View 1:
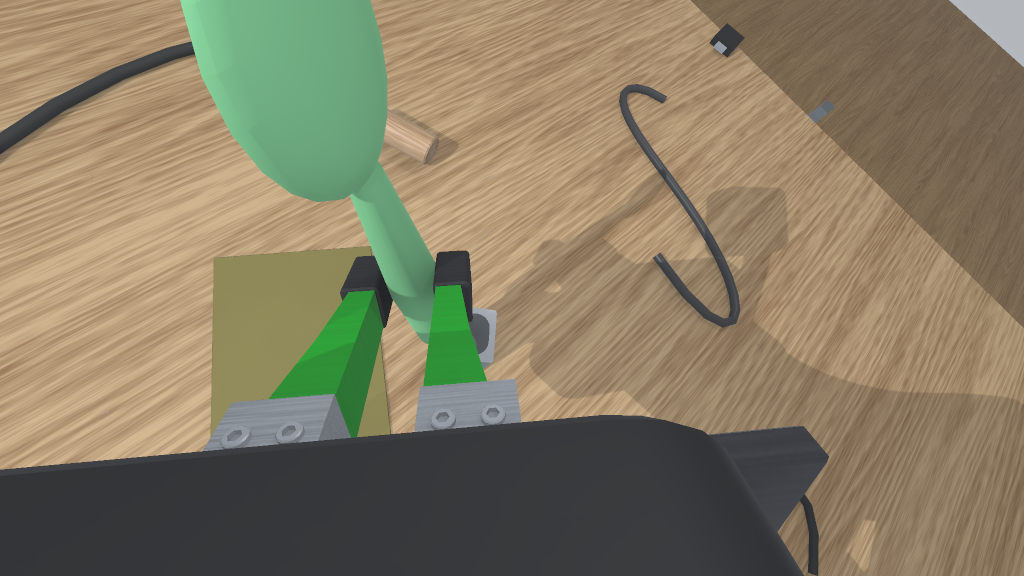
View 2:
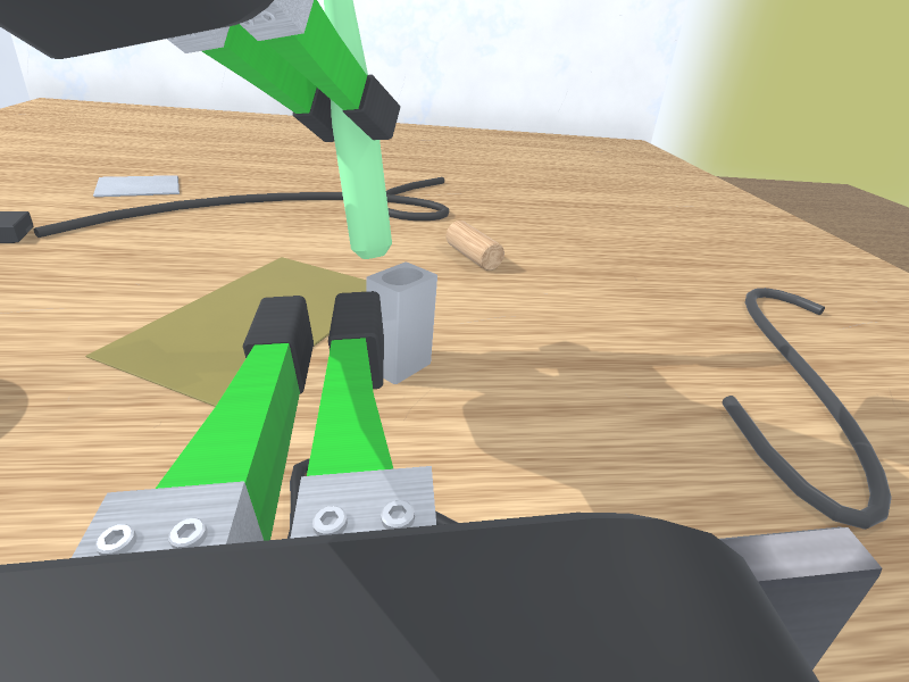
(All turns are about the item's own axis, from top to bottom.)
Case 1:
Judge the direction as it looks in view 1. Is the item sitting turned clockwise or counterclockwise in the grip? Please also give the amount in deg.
clockwise, 29 degrees
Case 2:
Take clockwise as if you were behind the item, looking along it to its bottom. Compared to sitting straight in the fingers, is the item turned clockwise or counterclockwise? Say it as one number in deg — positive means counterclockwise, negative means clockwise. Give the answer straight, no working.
-29
